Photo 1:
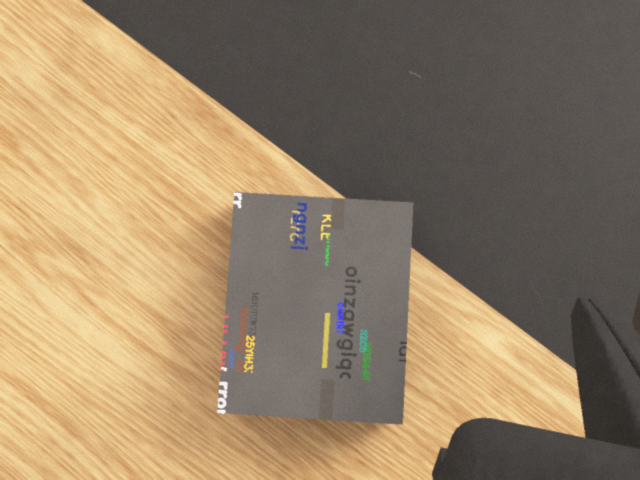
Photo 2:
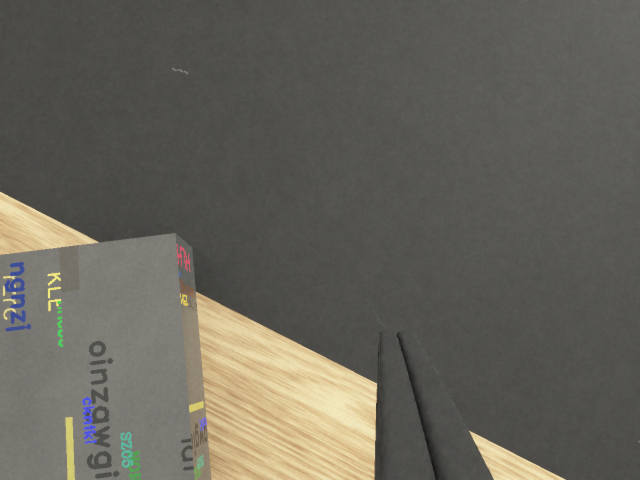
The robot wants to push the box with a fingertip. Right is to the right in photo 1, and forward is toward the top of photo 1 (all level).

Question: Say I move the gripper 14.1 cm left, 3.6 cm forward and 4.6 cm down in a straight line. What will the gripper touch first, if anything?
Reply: Nothing
